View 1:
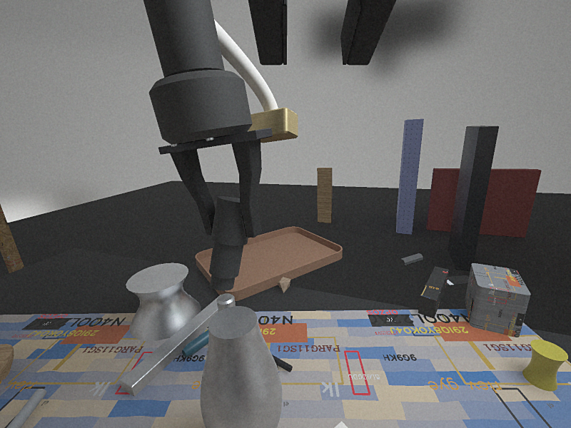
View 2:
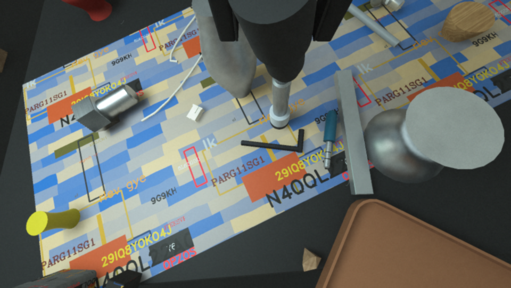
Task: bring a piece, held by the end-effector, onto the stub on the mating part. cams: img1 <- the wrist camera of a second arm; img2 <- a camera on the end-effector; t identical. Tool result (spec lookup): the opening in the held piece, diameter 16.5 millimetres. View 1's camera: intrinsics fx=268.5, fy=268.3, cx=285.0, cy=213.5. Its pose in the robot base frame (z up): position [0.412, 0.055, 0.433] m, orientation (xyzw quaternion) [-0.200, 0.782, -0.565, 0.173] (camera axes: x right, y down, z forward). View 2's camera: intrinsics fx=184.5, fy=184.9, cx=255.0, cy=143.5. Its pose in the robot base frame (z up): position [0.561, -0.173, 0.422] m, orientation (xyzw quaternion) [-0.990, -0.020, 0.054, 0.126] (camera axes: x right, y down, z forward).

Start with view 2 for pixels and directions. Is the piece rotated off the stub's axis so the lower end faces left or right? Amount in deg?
6° right

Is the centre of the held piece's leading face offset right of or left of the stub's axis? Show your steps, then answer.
Lower end at [285, 68], stub at [282, 78]
Gap along the axis ≈ 11.1 mm
Pushed straight on, it lands at [285, 77]
Its miss has a component of 3.0 px right
Scale that way ≈ 1.31 px/mm
Offset = 3.0 / 1.31 = 2.3 mm
=> right

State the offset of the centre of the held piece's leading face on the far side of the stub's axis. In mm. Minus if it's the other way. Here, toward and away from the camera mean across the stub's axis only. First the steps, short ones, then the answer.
View 2: lower end at [285, 68], stub at [282, 78]
View 1: lower end at [221, 285], stub at [225, 297]
Let g be the gap along the axis, d the offset away from view 2's camera, and s the offset to the right in view 2
s ≈ 2.3 mm
In view 2 it looks 6.4 mm out along the axis: 0.56 g + 0.83 d - 0.01 s = 6.4
In view 1 it looks 10.1 mm out along the axis: 0.84 g - 0.35 d + 0.42 s = 10.1
Solving: g = 11.0 mm, d = 0.3 mm
=> +0.3

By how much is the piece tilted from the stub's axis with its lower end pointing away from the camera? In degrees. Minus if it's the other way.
+16
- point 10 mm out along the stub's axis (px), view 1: [224, 287]
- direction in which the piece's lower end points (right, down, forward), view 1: [-0.19, 0.97, 0.13]
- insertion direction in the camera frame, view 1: [0.05, 0.95, 0.30]
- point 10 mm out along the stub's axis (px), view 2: [282, 69]
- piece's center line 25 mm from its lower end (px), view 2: [283, 51]
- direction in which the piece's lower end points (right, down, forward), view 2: [0.22, -0.01, 0.97]
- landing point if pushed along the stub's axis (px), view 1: [223, 296]

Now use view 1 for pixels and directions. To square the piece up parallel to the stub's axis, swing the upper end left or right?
left

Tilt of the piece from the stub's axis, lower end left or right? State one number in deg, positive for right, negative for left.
-16
